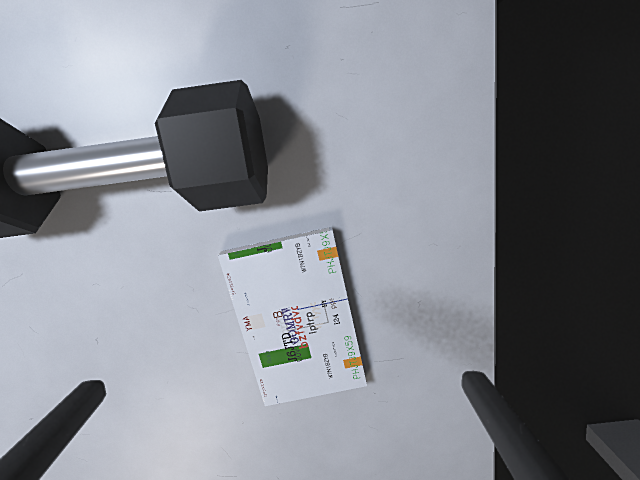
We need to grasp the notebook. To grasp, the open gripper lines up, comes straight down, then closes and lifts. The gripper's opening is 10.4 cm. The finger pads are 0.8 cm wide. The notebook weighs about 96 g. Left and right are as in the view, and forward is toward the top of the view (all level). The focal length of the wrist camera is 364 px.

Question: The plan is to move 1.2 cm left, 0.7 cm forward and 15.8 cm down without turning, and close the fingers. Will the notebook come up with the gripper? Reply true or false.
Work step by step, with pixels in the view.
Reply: Open fingertips: (213, 233) and (360, 229)
Their height above the table: 0.8 cm
Way in: clear.
The fingers overlap it by 0.3 cm from their tips.
They only catch its edge, so the first finger pushes it aside.
Answer: false

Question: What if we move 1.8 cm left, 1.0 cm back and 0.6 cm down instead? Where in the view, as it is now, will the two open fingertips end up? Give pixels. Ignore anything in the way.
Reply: (63, 405) and (393, 397)

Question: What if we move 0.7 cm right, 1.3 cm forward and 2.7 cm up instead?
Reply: (58, 419) and (548, 407)

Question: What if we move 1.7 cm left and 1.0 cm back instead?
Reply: (52, 416) and (401, 408)

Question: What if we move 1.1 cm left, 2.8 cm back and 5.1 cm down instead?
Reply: (153, 367) and (386, 361)

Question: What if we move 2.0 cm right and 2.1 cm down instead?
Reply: (195, 349) and (495, 342)

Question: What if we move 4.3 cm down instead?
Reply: (165, 319) and (420, 313)
